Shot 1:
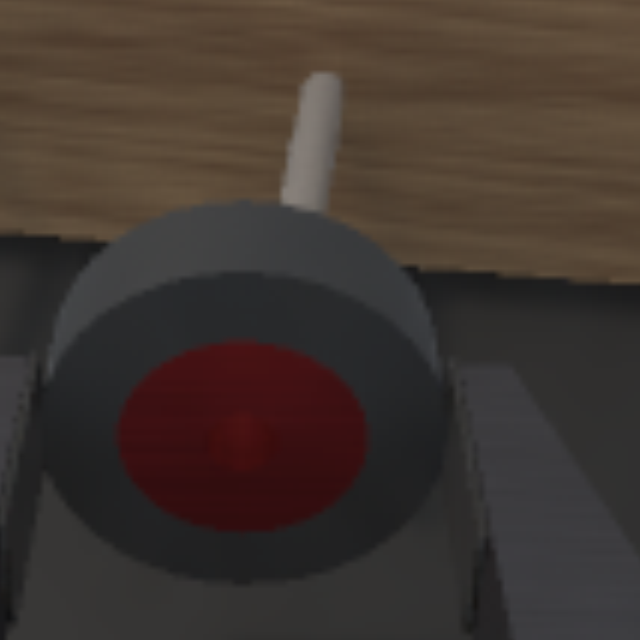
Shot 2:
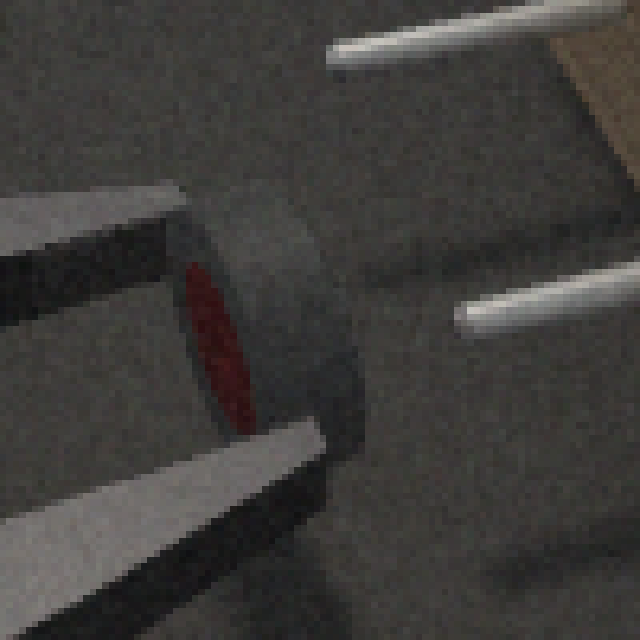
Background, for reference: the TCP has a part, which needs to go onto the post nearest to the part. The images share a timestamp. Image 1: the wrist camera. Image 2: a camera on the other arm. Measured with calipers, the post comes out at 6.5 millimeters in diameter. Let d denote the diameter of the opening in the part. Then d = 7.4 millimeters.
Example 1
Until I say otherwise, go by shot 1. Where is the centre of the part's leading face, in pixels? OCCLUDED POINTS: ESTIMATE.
(243, 361)
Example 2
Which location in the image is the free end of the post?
(287, 294)
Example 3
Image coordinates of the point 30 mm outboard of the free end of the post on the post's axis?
(257, 460)
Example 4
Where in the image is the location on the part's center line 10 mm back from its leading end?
(242, 422)
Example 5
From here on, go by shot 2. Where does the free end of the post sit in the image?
(455, 328)
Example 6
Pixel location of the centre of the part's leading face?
(306, 320)
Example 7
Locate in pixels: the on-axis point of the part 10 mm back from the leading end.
(240, 342)
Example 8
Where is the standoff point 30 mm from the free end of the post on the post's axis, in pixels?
(254, 377)
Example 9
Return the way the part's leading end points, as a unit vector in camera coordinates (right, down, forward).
[0.90, -0.28, 0.35]
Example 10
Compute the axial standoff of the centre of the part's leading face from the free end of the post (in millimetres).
22 mm
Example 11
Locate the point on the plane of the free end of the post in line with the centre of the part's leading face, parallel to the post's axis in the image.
(451, 285)
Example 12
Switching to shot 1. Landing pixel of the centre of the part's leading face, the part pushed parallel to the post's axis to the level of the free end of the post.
(267, 249)
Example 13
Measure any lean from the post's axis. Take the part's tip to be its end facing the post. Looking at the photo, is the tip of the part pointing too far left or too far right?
It's pointing too far left.
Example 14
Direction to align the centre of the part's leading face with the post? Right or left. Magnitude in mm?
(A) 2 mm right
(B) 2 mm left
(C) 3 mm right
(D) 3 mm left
C
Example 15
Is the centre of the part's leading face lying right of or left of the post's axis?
Left
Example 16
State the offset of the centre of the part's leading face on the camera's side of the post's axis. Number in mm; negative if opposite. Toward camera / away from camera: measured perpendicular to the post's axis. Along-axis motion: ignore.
+6
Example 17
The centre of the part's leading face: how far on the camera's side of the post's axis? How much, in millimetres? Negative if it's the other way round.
+6
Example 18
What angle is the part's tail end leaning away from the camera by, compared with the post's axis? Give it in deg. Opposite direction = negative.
-1
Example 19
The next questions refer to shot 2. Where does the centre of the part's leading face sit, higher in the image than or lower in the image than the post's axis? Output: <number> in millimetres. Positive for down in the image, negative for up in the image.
-6
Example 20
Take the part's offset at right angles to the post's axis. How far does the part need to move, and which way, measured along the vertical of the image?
6 mm toward the bottom
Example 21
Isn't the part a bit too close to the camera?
Yes
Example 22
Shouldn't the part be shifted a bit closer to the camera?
No
